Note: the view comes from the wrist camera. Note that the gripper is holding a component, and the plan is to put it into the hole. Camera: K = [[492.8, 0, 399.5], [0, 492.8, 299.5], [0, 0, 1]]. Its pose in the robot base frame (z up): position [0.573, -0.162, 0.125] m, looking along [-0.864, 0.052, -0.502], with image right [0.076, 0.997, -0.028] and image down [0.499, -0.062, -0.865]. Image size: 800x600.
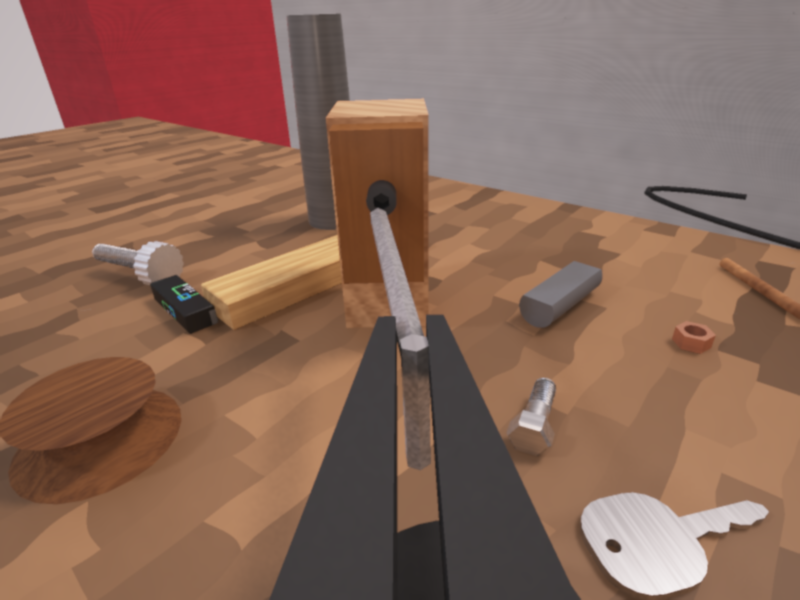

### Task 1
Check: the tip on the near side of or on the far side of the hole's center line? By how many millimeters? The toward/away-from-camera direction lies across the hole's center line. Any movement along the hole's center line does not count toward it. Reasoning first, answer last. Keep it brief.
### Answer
Tip at (378, 216), hole at (381, 201)
Gap along the axis ≈ 7.7 mm
Pushed straight in, it lands at (378, 208)
Its miss has a component of 6.9 px to the far side
Scale that way ≈ 2.67 px/mm
Offset = 6.9 / 2.67 = 2.6 mm
Answer: 2.6 mm to the far side
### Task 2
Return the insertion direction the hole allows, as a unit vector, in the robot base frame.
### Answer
[-1.00, 0.07, 0.00]
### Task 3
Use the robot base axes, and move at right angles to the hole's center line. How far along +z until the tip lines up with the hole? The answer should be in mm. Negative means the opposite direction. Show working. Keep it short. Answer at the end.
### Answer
Move right ≈ 0.6 mm, along [0.07, 0.99, -0.14]
Move to the far side ≈ -2.6 mm, along [-0.01, -0.14, -0.99]
z: 0.6 × -0.14 + -2.6 × -0.99 = 2.5 mm
Answer: 2.5
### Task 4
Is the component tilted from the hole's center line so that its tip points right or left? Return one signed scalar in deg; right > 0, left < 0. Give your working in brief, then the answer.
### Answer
Tip at (378, 216)
50 mm back along its center line: (394, 280)
If it were straight, that would be at (371, 284)
The difference has a component of 23.3 px right
At about 3.85 px/mm, that's 23.3 / 3.85 = 6.1 mm
Its back end leans asin(6.1 / 50) = 7° that way, so its tip points left
Answer: -7
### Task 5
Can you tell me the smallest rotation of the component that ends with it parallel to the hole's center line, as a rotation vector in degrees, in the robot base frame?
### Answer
[0, 1, -7]
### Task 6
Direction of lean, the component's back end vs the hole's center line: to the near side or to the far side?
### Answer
Near side
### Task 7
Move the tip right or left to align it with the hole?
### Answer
Right
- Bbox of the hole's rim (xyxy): [373, 193, 389, 209]
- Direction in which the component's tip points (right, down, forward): [-0.13, -0.48, 0.87]
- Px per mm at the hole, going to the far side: 2.7
